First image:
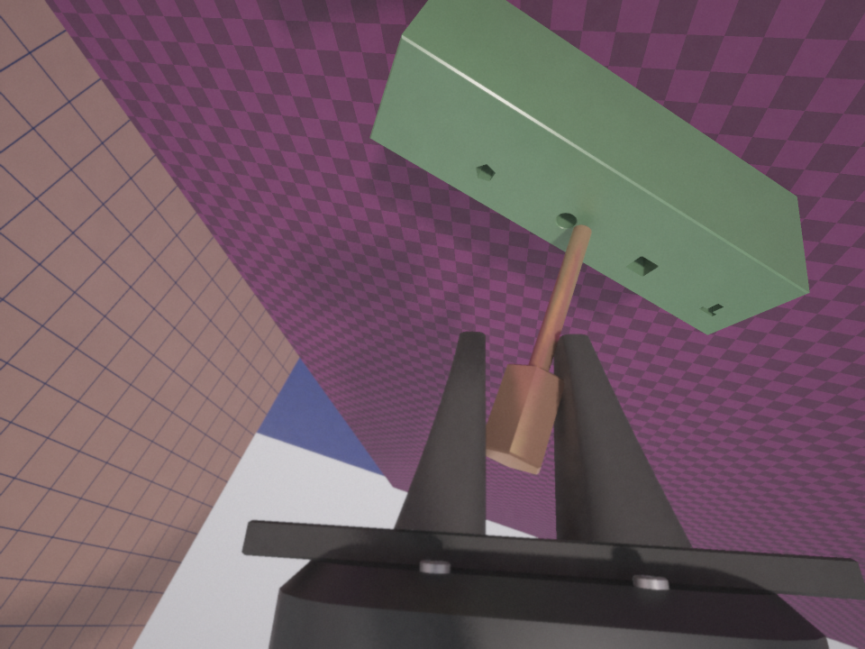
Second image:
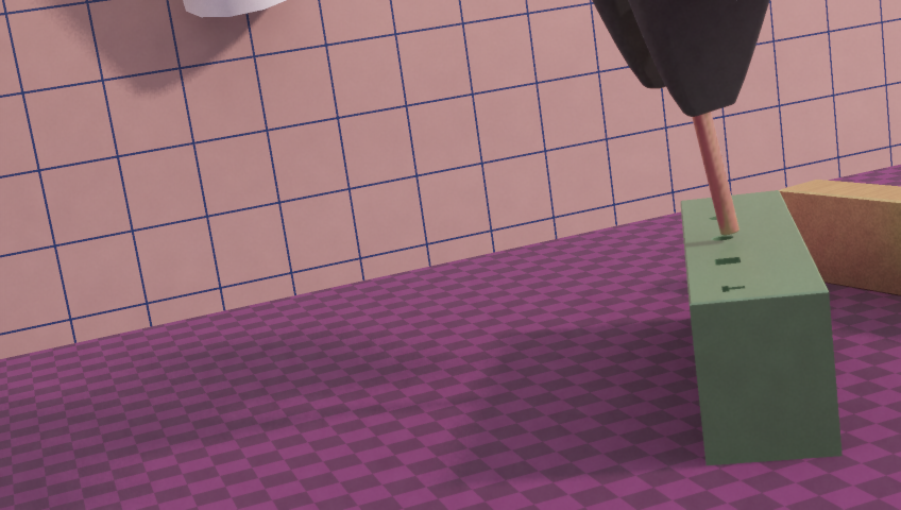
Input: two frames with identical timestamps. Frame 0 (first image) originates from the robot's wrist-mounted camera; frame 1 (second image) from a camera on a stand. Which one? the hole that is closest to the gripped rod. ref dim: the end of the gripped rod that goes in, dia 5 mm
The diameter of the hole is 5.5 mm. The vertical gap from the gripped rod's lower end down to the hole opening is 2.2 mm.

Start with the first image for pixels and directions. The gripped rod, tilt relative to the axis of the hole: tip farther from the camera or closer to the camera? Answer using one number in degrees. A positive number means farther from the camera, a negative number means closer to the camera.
-7
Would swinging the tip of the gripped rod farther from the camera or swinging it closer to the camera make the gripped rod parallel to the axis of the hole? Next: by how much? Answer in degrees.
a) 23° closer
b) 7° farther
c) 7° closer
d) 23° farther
b
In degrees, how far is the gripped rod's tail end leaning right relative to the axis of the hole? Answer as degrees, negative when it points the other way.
-4
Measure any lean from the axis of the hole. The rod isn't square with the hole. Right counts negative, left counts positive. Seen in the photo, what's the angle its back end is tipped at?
4°
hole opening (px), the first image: (566, 221)
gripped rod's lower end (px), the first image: (582, 230)
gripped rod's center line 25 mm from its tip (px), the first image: (558, 306)
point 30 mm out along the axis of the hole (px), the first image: (544, 305)
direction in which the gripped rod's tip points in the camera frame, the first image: [0.37, -0.84, 0.38]
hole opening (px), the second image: (722, 237)
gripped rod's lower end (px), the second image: (730, 232)
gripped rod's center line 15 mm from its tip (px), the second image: (716, 177)
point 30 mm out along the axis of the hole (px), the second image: (711, 126)
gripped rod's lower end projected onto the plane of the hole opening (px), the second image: (730, 240)
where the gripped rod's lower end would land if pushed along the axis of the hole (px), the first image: (583, 224)
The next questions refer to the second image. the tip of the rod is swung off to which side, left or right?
right
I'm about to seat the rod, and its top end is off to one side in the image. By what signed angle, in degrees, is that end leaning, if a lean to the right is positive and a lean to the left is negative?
-8°
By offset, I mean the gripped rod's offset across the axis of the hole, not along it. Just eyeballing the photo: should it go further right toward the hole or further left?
It should go further left.
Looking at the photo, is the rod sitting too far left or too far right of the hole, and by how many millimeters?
Too far right, 2.1 mm
